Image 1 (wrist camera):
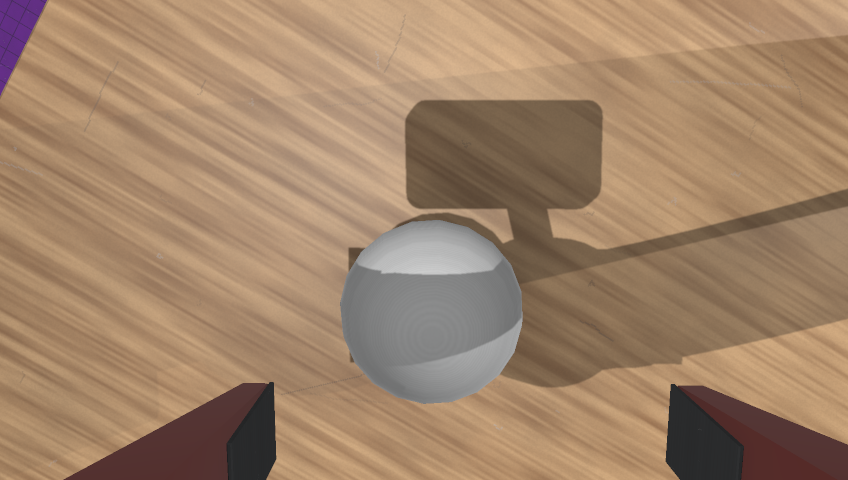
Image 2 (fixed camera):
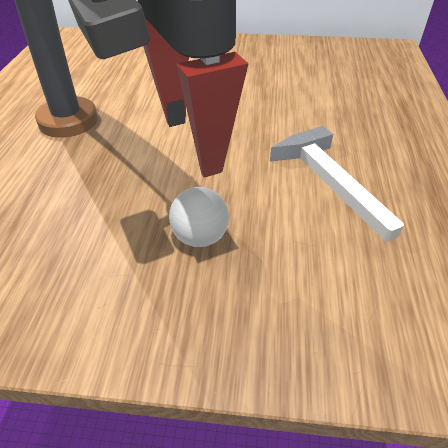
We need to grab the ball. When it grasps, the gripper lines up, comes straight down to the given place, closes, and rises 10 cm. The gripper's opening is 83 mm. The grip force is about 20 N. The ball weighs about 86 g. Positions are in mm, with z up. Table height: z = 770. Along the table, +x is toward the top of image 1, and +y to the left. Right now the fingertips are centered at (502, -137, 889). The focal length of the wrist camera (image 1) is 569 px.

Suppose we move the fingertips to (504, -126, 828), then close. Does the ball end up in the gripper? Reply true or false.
false
